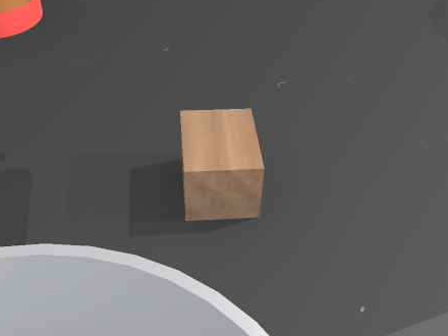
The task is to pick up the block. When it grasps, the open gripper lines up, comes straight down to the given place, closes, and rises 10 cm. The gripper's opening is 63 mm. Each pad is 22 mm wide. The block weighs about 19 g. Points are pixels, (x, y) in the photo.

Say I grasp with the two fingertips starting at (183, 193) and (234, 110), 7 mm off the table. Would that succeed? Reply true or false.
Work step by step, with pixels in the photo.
Way in: a finger hits the block at (207, 164).
Answer: false
